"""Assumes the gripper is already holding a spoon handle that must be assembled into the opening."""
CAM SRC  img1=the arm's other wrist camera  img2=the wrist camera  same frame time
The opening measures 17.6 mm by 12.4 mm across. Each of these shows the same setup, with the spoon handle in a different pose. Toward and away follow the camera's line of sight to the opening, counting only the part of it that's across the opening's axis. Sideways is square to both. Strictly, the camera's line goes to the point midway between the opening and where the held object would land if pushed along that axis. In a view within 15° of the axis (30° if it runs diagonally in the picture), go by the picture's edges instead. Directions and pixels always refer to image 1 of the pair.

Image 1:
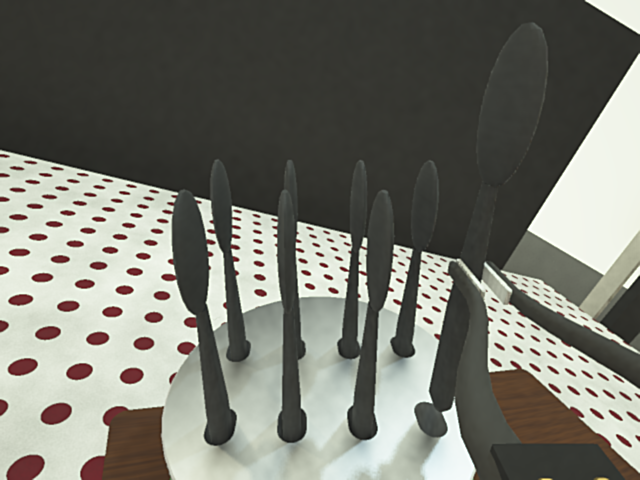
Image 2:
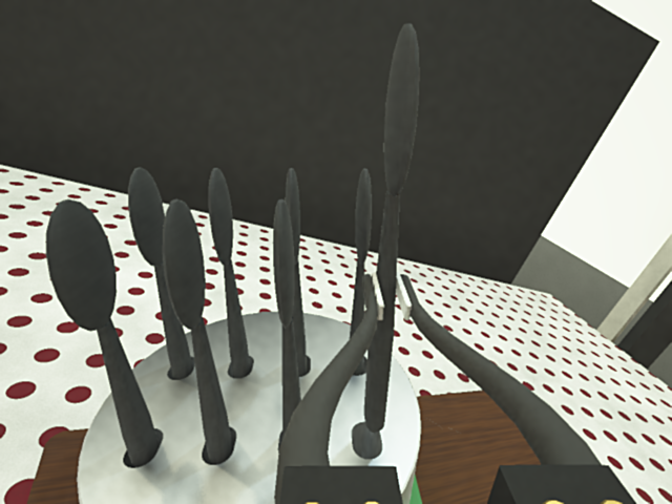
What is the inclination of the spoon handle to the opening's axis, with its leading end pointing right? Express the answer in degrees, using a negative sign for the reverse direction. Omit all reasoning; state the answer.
0

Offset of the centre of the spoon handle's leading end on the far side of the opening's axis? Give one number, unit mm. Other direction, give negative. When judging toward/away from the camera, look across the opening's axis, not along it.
1

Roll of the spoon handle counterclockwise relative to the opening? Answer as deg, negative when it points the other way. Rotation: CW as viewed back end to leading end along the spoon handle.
0

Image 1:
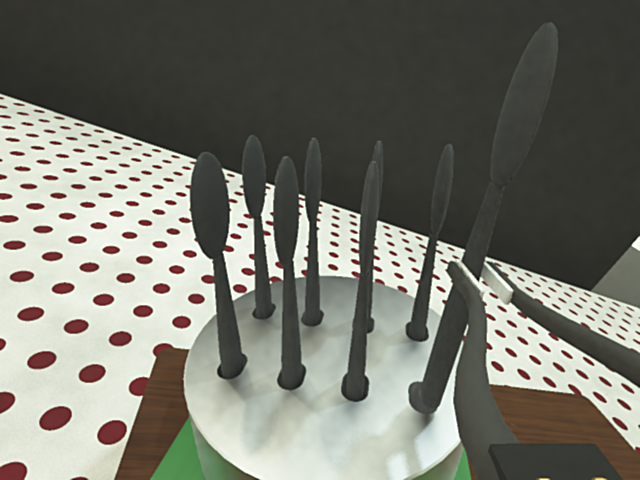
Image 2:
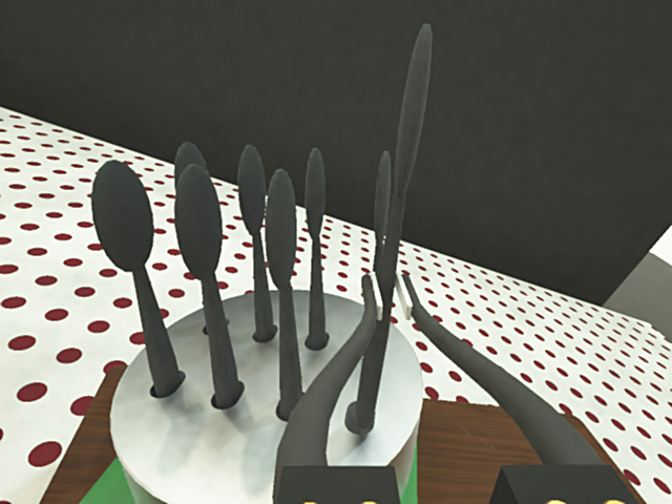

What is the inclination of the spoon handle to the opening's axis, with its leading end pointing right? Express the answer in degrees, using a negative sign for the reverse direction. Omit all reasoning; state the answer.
-4

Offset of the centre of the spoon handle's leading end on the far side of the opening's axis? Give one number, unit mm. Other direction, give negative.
-4

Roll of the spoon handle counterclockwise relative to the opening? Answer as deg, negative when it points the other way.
0

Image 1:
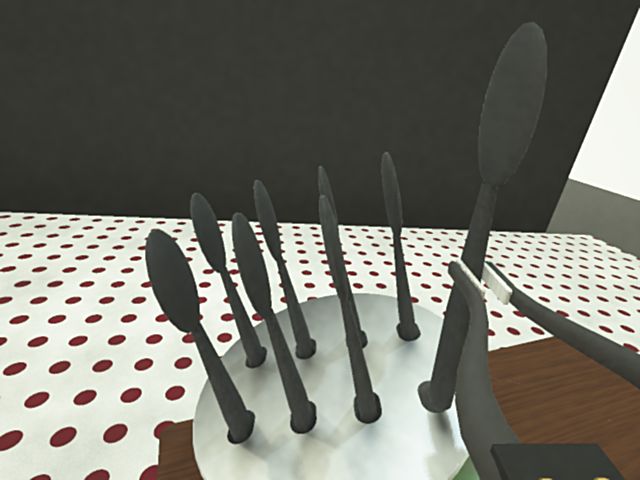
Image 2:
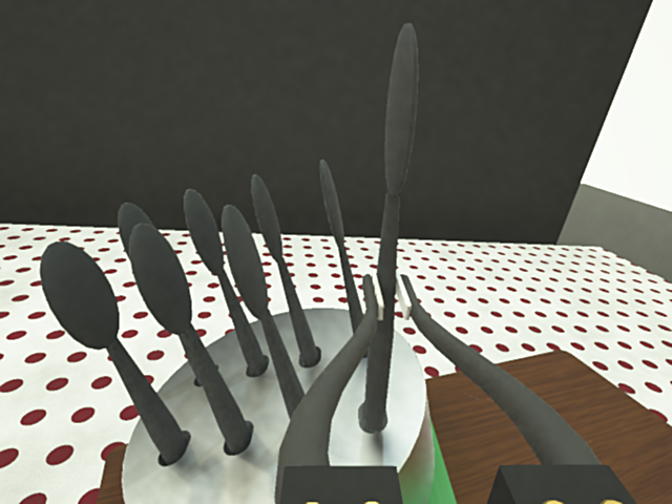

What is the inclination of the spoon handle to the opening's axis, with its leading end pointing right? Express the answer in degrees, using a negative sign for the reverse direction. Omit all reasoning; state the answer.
-12

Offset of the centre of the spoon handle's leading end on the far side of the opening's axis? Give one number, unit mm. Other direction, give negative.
-7

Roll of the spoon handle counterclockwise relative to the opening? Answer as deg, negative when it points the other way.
0

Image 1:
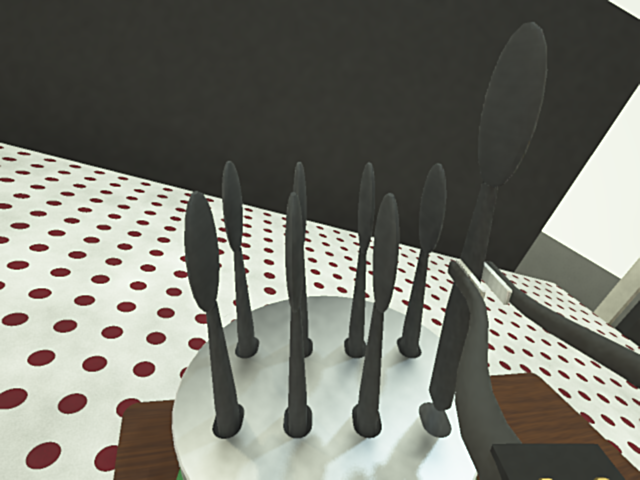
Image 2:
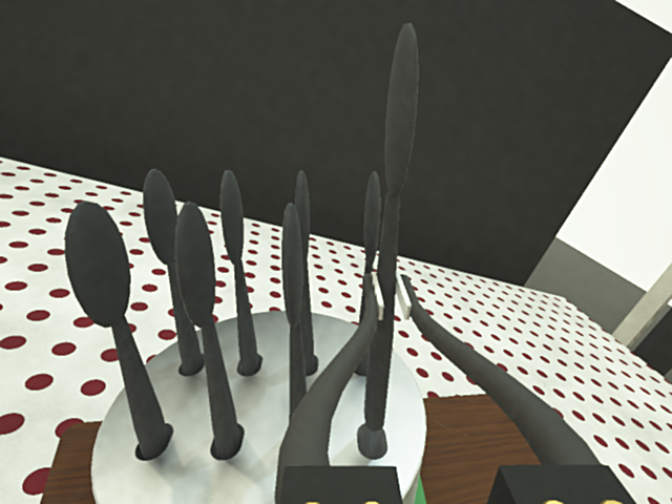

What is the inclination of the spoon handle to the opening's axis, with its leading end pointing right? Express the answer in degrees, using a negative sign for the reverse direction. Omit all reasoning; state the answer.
0

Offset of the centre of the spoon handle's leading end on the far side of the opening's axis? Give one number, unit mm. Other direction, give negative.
0

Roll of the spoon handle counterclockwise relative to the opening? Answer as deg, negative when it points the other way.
0
